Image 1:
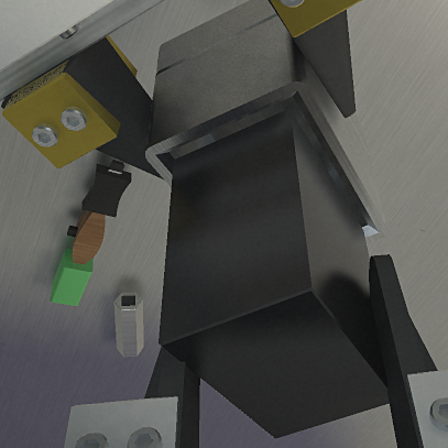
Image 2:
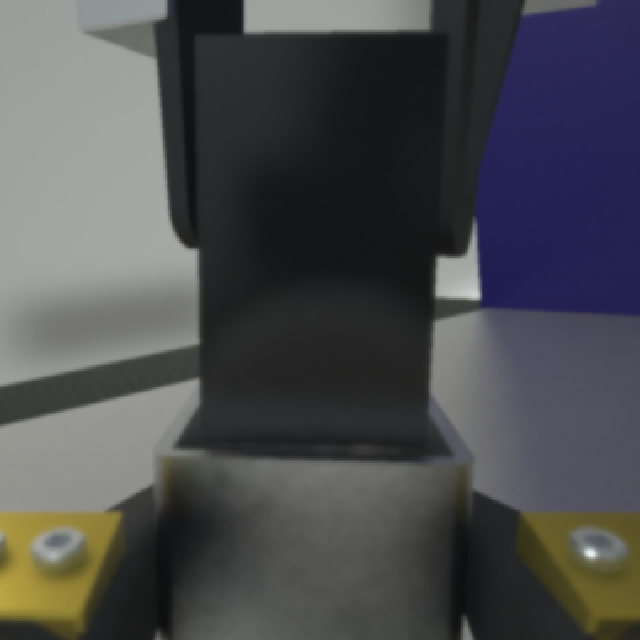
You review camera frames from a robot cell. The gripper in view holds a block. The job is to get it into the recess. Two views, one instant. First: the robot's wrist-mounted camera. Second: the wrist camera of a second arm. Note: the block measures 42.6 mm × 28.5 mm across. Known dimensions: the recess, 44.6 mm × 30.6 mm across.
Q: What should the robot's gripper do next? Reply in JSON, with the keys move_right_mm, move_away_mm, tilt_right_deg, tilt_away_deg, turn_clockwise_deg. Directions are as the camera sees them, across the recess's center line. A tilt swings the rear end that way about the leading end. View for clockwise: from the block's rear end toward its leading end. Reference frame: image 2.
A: {"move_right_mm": -0.1, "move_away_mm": 0.3, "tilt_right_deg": 0, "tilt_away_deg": 0, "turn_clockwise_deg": 0}

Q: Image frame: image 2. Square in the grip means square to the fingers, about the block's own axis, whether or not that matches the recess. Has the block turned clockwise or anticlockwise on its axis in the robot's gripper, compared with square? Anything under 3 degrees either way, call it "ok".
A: Anticlockwise
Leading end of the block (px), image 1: (275, 196)
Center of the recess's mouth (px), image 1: (276, 196)
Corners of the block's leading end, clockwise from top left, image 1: (173, 158), (289, 107), (363, 229), (264, 267)
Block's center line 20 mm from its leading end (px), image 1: (280, 259)
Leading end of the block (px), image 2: (312, 398)
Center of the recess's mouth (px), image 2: (311, 398)
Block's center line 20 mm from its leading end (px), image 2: (314, 272)
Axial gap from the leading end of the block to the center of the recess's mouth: 0.1 mm
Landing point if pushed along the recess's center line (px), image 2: (312, 399)
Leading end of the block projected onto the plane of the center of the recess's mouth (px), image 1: (275, 196)
